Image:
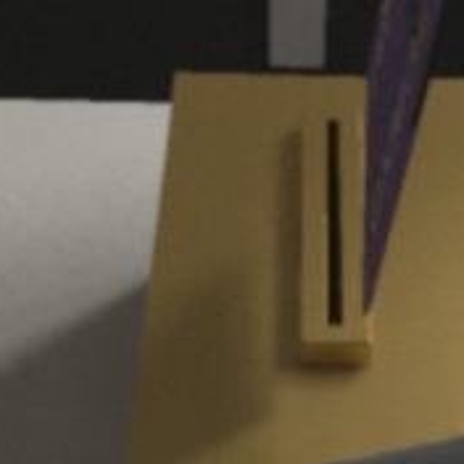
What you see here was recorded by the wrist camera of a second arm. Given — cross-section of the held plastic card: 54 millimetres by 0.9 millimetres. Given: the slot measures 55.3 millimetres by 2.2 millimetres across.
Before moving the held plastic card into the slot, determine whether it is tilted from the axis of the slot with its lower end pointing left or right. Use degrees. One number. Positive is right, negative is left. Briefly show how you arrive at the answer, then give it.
Lower end at (367, 185)
20 mm back along its center line: (395, 64)
If it were straight, that would be at (375, 53)
The difference has a component of 20.9 px right
At about 7.44 px/mm, that's 20.9 / 7.44 = 2.8 mm
Its rear end leans asin(2.8 / 20) = 8° that way, so its lower end points left
So: -8

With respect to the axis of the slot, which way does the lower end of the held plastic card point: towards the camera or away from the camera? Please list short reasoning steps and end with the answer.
If it were straight, the held plastic card would be seen about 58° from end-on
It's seen about 52° from end-on
Its rear end leans 58 - 52 = 6° towards the camera, so its lower end points away from the camera
So: Away

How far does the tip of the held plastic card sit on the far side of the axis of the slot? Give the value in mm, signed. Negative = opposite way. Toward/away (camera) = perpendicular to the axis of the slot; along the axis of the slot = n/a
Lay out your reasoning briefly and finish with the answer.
Lower end at (367, 185), slot at (333, 213)
Gap along the axis ≈ 10.5 mm
Pushed straight in, it lands at (363, 246)
Its miss has a component of 31.3 px towards the camera
Scale that way ≈ 3.78 px/mm
Offset = 31.3 / 3.78 = 8.3 mm
So: -8.3

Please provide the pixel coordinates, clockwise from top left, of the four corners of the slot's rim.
(325, 119), (338, 120), (342, 324), (327, 324)
